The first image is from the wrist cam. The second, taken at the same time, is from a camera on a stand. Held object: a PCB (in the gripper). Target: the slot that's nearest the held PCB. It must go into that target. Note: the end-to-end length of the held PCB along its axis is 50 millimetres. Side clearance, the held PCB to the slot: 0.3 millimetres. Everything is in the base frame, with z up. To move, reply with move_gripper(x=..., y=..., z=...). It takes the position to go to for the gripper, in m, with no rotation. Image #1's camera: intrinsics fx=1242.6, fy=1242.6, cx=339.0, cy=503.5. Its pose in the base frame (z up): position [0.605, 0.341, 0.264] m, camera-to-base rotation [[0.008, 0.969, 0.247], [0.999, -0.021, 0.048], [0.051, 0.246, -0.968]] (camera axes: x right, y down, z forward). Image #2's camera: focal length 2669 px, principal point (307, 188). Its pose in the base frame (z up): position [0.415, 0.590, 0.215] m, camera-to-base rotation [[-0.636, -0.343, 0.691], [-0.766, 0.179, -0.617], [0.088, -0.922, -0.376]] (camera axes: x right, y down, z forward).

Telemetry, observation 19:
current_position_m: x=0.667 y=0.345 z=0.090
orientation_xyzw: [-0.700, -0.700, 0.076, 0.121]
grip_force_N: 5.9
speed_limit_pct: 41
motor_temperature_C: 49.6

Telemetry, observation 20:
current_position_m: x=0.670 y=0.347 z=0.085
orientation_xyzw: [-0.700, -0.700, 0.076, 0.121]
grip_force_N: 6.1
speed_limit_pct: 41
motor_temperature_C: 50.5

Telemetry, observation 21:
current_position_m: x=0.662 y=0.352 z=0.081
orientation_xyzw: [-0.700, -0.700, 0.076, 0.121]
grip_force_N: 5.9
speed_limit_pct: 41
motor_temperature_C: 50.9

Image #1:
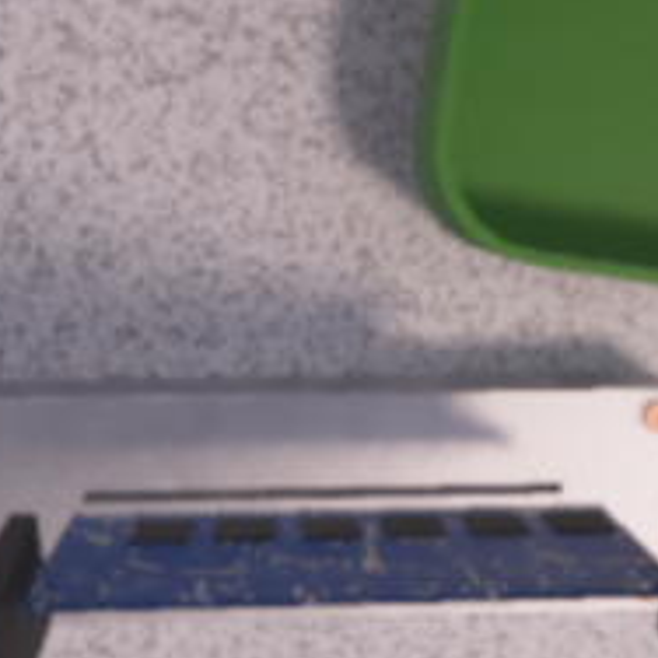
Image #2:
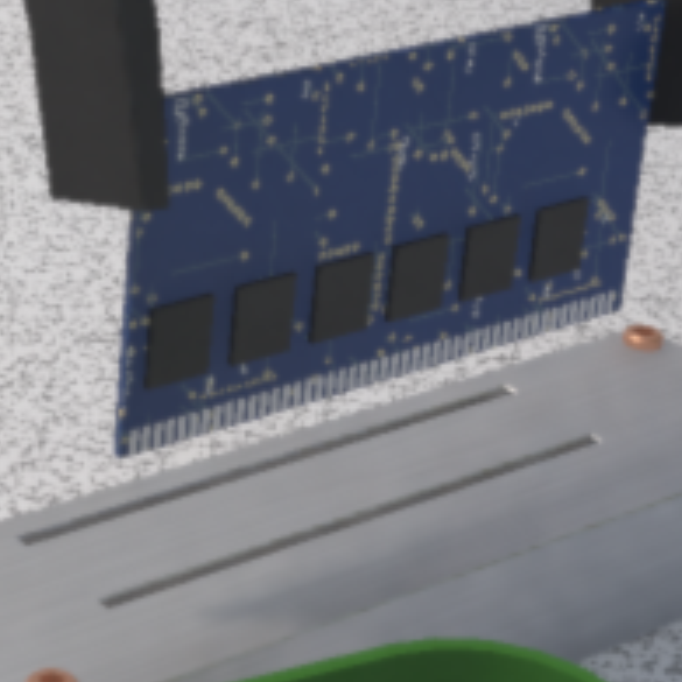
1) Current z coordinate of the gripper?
0.081 m
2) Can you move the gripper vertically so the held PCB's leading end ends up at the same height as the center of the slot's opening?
move_gripper(x=0.662, y=0.352, z=0.057)
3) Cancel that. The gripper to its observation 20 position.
move_gripper(x=0.670, y=0.347, z=0.085)
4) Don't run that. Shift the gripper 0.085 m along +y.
move_gripper(x=0.662, y=0.437, z=0.081)
